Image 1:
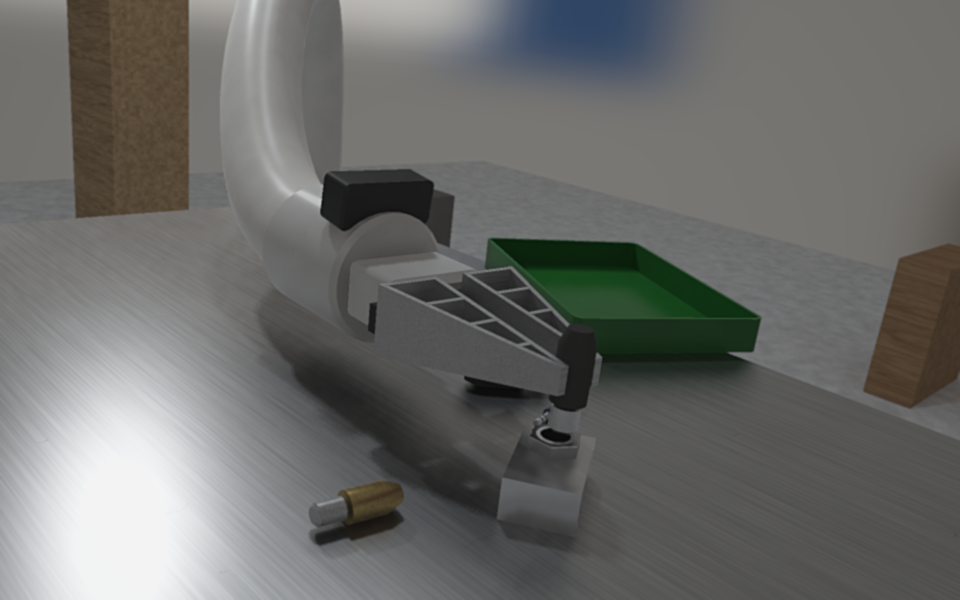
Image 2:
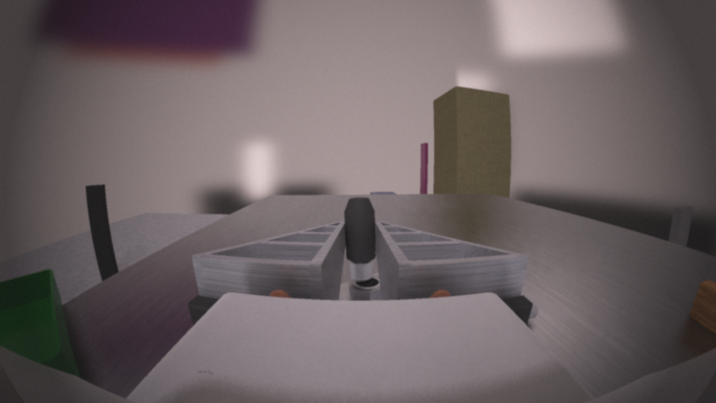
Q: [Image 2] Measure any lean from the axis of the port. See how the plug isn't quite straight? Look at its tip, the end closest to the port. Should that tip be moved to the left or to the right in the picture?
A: Left
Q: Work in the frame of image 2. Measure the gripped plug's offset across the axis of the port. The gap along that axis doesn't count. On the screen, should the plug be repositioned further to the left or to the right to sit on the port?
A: It should be repositioned further to the right.
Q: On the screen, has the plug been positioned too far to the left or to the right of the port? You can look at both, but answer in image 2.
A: It has been positioned too far to the left.
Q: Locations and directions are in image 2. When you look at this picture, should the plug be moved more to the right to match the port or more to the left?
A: right
